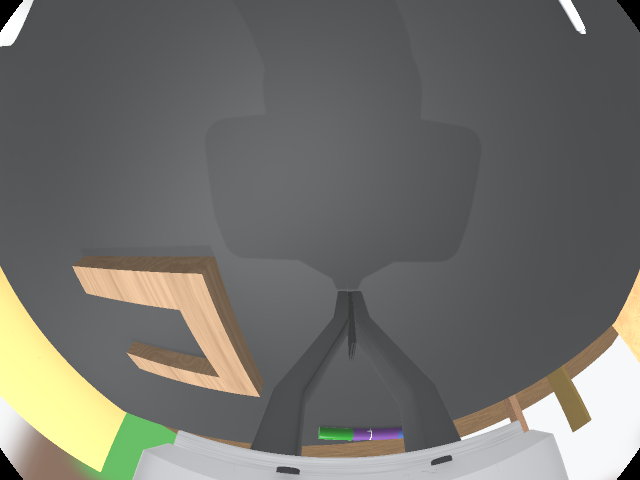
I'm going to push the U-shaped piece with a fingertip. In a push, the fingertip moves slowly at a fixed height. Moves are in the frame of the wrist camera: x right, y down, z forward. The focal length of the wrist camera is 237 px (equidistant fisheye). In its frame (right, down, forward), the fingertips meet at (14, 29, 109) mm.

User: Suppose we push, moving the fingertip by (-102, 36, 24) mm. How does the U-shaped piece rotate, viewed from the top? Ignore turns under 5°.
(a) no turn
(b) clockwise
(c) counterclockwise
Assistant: a

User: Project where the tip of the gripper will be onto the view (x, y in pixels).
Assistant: (188, 337)

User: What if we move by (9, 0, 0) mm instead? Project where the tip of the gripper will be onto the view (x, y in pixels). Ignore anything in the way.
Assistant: (367, 300)

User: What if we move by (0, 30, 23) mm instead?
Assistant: (343, 339)

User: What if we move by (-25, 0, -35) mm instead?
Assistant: (285, 327)
